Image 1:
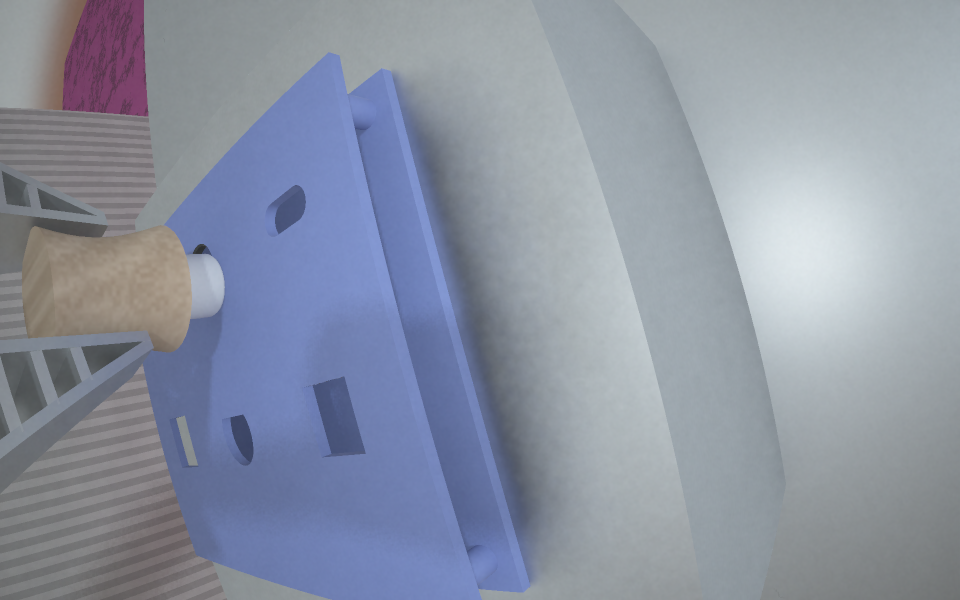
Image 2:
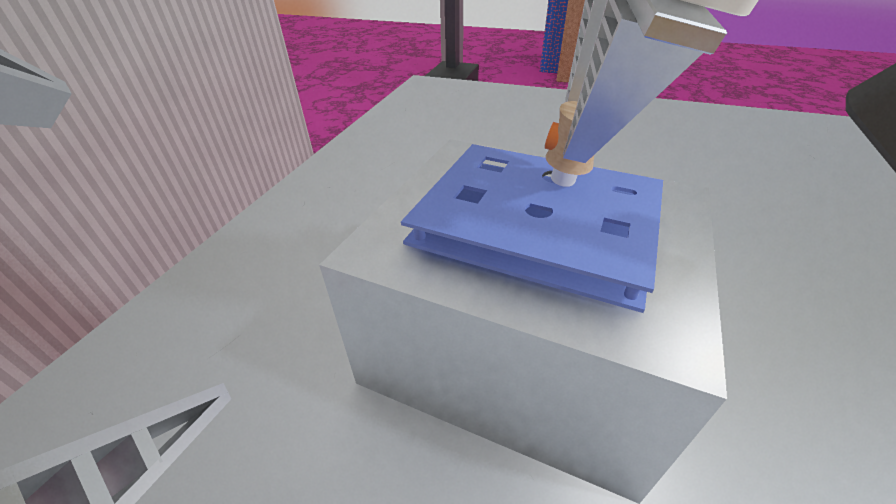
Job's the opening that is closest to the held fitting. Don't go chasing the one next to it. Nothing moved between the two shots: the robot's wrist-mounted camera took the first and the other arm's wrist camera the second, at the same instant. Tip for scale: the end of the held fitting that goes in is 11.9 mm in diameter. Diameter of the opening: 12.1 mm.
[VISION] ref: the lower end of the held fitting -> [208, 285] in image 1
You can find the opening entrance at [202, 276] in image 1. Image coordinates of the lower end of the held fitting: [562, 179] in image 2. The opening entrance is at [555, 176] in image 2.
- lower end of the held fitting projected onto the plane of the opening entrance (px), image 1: [212, 284]
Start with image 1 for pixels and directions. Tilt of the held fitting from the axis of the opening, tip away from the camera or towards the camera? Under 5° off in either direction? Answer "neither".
away
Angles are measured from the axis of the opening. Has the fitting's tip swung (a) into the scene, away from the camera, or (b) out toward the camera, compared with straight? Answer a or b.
a
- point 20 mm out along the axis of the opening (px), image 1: [106, 283]
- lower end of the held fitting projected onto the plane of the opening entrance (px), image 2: [562, 181]
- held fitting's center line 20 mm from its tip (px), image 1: [113, 293]
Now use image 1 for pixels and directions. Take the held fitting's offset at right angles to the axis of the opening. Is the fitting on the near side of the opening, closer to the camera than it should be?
Yes
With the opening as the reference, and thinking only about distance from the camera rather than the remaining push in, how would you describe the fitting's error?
Closer to the camera than the target
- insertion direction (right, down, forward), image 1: [0.58, -0.09, 0.81]
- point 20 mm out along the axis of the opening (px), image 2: [561, 138]
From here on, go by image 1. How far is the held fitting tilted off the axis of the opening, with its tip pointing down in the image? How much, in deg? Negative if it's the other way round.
0
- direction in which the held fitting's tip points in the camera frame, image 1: [0.47, -0.08, 0.88]
